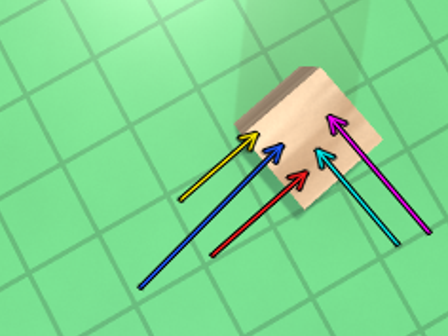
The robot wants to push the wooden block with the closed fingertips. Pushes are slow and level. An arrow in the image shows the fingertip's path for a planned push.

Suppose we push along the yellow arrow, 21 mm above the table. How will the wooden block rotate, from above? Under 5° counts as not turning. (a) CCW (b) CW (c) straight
b
